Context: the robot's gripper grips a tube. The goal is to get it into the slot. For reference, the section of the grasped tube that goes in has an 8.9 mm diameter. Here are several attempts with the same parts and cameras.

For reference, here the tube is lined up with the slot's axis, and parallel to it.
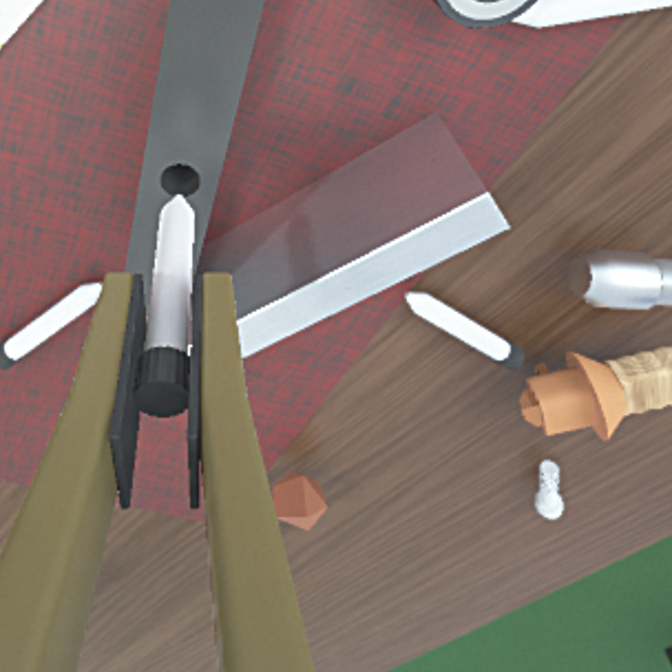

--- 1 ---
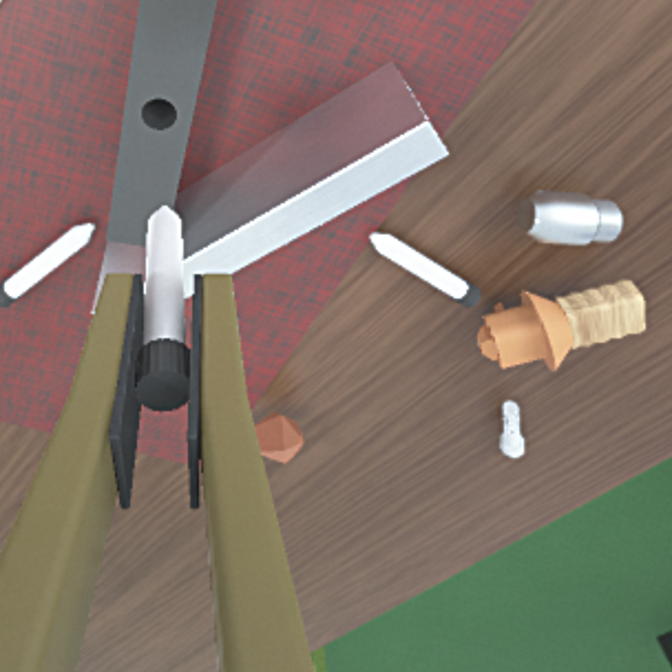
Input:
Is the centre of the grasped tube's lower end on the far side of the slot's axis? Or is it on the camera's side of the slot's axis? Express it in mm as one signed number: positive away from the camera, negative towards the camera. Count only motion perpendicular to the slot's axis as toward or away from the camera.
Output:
8
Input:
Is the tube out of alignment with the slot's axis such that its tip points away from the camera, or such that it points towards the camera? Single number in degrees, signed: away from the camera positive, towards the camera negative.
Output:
6
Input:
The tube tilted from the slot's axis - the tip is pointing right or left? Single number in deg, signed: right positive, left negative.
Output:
-3
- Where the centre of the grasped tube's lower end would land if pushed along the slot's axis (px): (172, 136)

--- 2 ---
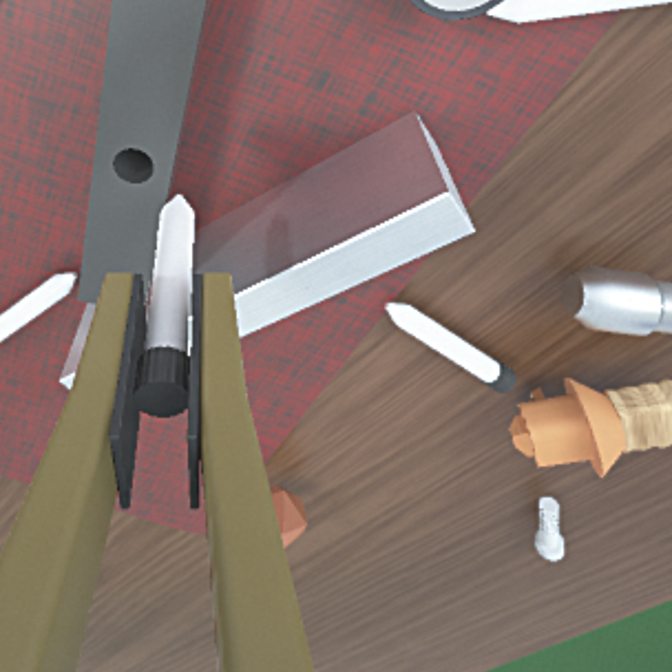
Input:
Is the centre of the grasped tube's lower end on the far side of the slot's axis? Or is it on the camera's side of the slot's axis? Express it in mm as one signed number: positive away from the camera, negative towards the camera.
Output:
1
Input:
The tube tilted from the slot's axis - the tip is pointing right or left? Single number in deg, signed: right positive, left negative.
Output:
-5
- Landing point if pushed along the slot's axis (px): (181, 184)

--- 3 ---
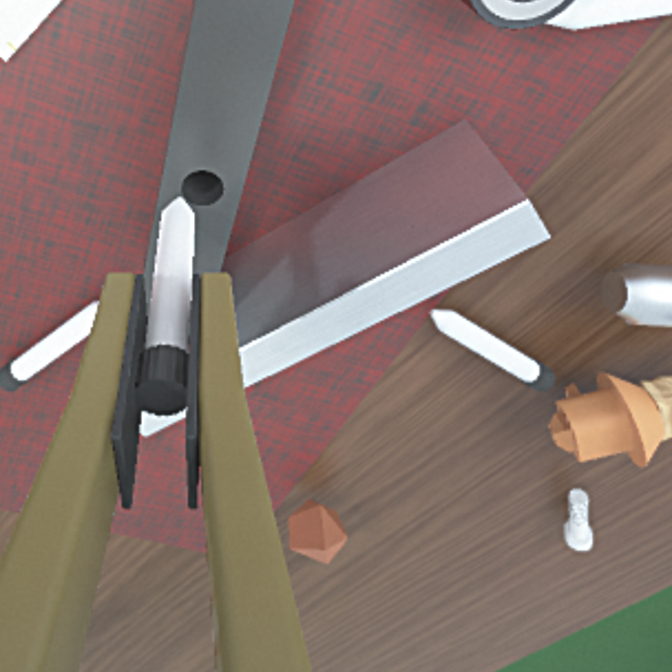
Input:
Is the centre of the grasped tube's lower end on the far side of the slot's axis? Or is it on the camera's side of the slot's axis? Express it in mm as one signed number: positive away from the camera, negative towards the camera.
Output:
4
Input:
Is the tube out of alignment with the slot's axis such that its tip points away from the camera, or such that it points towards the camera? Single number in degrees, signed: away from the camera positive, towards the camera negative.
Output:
-1
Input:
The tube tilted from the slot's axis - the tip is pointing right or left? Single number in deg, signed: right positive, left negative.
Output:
0
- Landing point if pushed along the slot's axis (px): (179, 200)

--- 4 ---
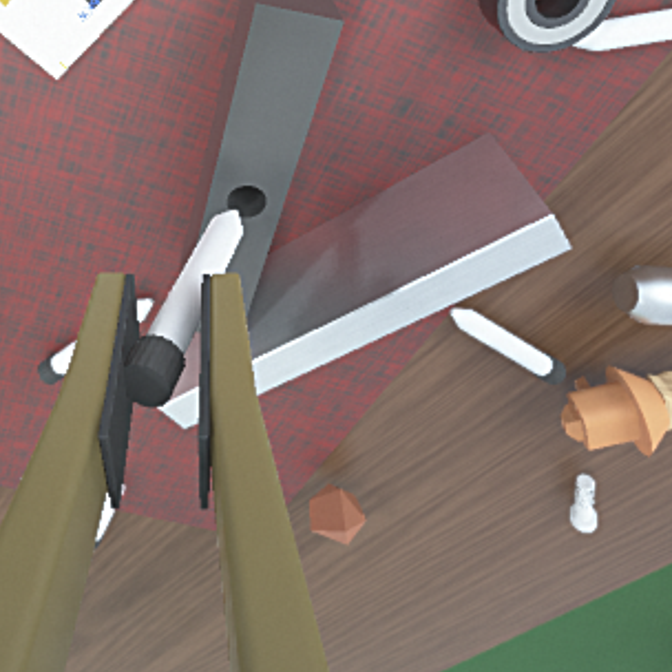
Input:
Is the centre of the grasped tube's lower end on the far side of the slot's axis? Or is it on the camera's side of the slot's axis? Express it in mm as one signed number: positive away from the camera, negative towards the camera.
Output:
-3
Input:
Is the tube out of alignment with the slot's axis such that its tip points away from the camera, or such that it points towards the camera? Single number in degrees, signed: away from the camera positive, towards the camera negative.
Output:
6
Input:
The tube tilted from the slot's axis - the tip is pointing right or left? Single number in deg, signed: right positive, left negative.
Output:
17
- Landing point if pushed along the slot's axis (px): (233, 193)
